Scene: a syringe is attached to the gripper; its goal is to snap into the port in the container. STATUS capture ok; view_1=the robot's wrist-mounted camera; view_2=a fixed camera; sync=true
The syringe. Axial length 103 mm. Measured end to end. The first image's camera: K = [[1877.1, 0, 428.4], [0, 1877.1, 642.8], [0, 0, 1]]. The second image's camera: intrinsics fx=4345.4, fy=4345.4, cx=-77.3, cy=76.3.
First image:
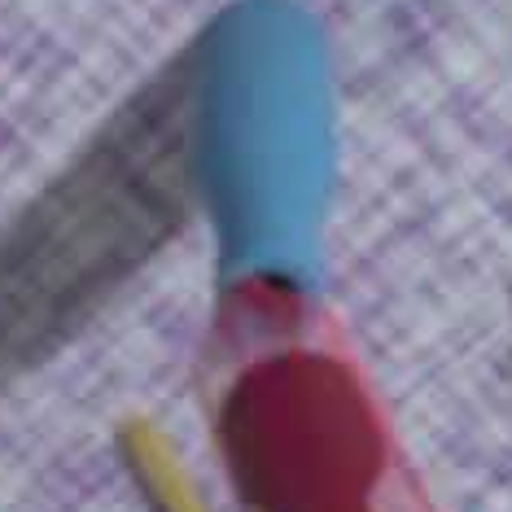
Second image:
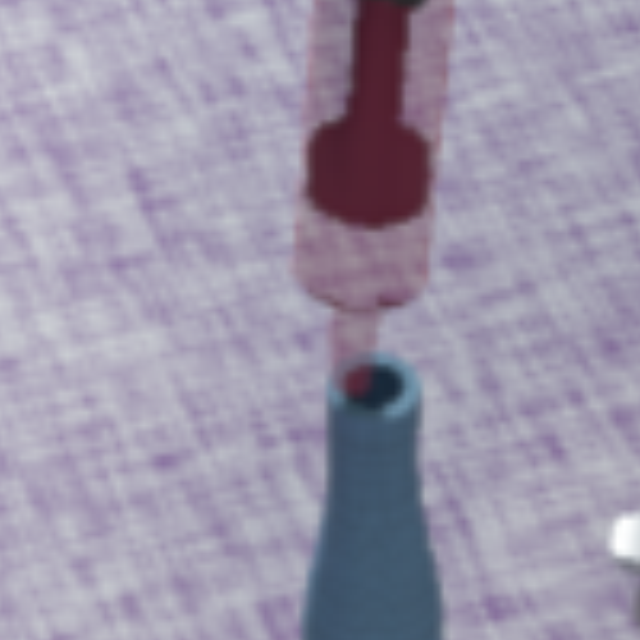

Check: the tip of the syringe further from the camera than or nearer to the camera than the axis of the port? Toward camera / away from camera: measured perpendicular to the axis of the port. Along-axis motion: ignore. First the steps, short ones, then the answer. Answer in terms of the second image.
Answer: The second image: tip at [349, 381], port at [373, 385]
The first image: tip at [244, 295], port at [268, 304]
Let g be the gap along the axis, d the offset away from the second image's camera, and s the offset to the right in the second image
s ≈ -2.7 mm
In the second image it looks 0.5 mm out along the axis: 0.7 g + 0.72 d = 0.5
In the first image it looks -2.4 mm across the axis (right is positive): 0.93 d + 0.37 s = -2.4
Solving: g = 2.3 mm, d = -1.5 mm
=> Nearer
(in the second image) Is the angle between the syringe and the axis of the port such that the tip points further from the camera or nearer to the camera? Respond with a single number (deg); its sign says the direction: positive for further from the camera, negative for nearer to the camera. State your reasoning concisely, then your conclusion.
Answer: If it were straight, the syringe would be seen about 44° from end-on
It's seen about 53° from end-on
Its back end leans 53 - 44 = 9° further from the camera, so its tip points nearer to the camera
=> -9
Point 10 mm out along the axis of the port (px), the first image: [269, 349]
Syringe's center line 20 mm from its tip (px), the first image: [282, 389]
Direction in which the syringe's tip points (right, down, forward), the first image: [-0.25, -0.57, 0.79]
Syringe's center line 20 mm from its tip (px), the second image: [362, 238]
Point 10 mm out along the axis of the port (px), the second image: [373, 324]
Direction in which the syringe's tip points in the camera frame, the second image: [-0.02, 0.84, 0.54]
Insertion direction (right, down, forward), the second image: [0.07, 0.75, 0.66]
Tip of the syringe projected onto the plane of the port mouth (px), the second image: [349, 395]
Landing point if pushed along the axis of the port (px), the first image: [244, 286]
